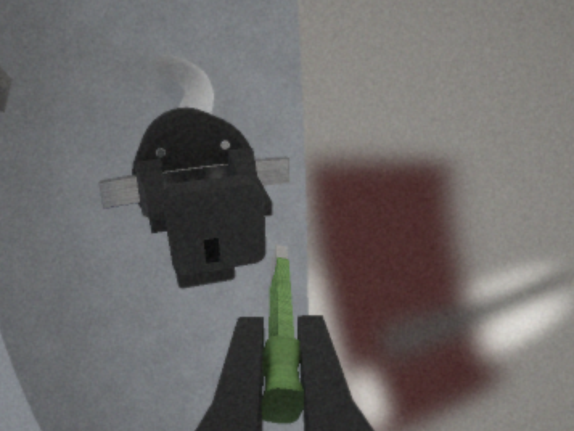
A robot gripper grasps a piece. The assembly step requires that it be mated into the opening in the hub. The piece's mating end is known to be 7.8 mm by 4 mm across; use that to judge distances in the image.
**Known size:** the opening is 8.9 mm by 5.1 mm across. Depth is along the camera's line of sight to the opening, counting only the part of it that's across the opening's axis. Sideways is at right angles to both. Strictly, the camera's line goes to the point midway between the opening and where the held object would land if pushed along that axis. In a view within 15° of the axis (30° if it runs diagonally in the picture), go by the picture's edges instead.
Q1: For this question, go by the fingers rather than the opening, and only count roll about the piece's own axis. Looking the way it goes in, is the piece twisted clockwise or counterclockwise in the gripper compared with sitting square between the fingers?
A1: It's twisted clockwise in the gripper.
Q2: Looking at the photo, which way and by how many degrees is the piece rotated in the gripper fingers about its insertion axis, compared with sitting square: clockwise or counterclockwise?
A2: clockwise, 15°
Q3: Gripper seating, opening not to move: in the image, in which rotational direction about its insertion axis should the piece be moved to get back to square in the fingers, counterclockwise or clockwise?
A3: Counterclockwise
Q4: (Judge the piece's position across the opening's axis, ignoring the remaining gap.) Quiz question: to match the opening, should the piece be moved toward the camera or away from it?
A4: Toward it
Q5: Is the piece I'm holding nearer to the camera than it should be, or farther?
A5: It's farther than it should be.
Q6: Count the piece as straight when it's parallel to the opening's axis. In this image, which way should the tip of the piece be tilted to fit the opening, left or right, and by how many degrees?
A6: Left, 16 degrees
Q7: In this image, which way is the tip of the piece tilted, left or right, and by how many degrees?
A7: Right, 16 degrees
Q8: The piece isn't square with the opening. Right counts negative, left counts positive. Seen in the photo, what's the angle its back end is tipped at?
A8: 16°
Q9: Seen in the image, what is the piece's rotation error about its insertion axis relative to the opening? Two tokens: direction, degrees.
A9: clockwise 15
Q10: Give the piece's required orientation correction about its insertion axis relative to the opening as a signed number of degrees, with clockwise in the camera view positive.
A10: -15°
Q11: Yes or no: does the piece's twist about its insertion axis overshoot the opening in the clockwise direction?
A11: Yes
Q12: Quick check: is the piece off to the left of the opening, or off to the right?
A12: It's off to the right.
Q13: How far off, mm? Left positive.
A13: -19.3 mm
